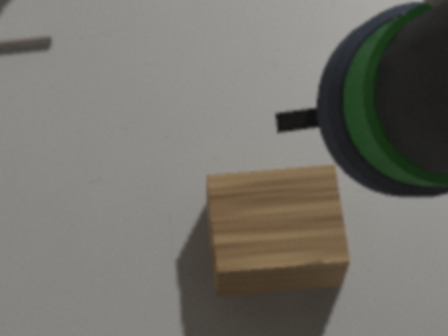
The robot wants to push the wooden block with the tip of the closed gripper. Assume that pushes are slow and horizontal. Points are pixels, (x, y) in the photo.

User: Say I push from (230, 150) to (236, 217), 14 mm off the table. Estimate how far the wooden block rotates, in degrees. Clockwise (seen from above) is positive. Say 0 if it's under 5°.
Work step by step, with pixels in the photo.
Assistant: In the photo, it goes mostly down.
The center of mass is at (275, 231).
The push's line passes left of the center of mass.
Pushing down, left of the center of mass, turns it counterclockwise.
Answer: -23
